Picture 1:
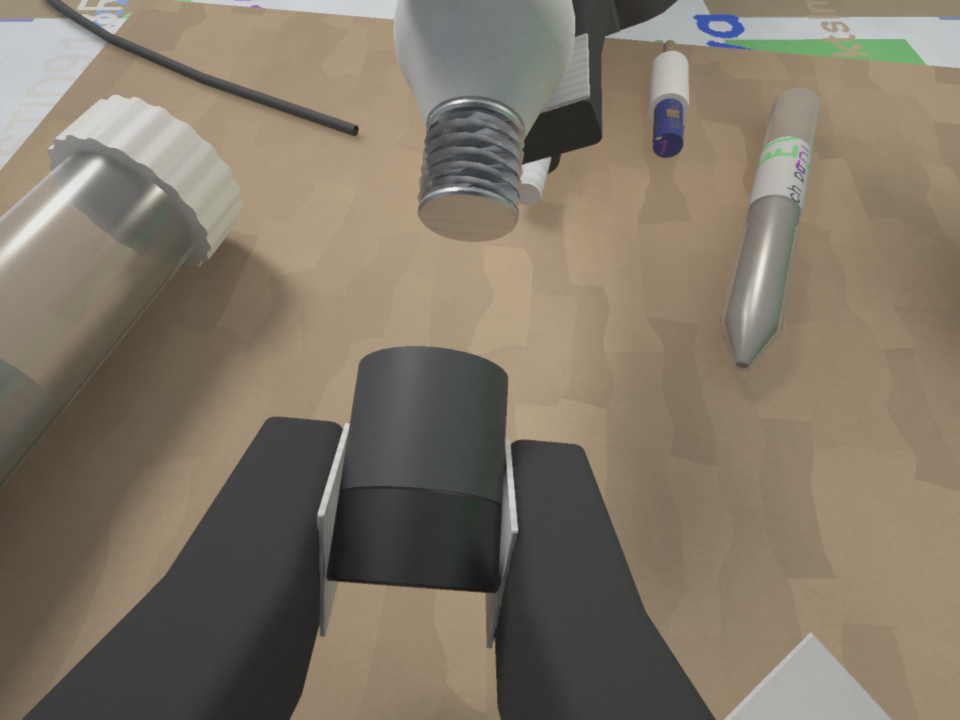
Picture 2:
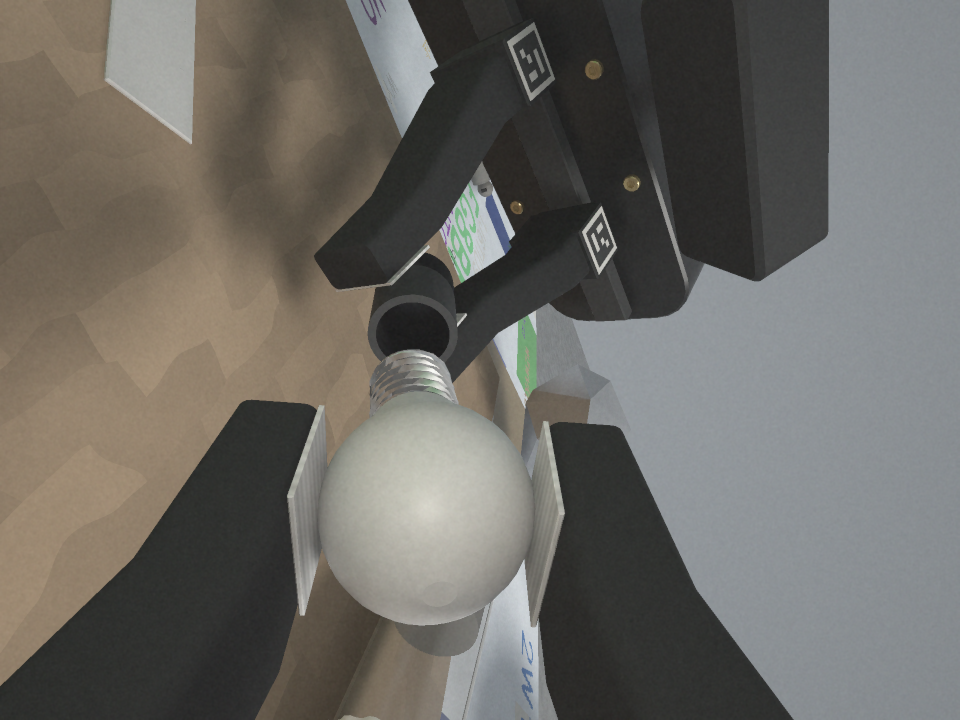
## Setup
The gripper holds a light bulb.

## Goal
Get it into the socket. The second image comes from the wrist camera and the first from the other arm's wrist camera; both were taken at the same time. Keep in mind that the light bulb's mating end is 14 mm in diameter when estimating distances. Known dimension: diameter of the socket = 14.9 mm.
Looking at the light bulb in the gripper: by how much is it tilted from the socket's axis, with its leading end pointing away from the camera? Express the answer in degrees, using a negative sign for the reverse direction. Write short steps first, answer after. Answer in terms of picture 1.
Leading end at (467, 220)
30 mm back along its center line: (484, 37)
If it were straight, that would be at (482, 55)
The difference has a component of 18.7 px towards the camera
At about 5.72 px/mm, that's 18.7 / 5.72 = 3.3 mm
Its rear end leans asin(3.3 / 30) = 6° that way, so its leading end points away from the camera
=> 6

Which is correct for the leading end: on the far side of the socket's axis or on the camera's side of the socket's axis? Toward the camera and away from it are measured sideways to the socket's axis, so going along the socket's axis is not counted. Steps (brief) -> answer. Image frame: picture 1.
Picture 1: leading end at (467, 220), socket at (433, 375)
Picture 2: leading end at (410, 383), socket at (412, 335)
Let g be the gap along the axis, d the offset away from picture 1's camera, and s the offset to the right in picture 1
s ≈ 2.4 mm
In picture 1 it looks 21.1 mm out along the axis: 0.94 g - 0.34 d + 0.01 s = 21.1
In picture 2 it looks 0.0 mm across the axis (right is positive): -0.87 d - 0.5 s = 0.0
Solving: g = 21.9 mm, d = -1.4 mm
=> Camera's side
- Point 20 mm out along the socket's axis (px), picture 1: (448, 235)
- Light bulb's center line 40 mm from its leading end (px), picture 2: (436, 569)
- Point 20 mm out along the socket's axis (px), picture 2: (410, 391)
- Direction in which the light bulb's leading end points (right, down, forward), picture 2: [-0.16, -0.46, 0.87]
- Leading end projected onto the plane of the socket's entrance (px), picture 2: (413, 323)
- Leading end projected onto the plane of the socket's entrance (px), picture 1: (453, 373)
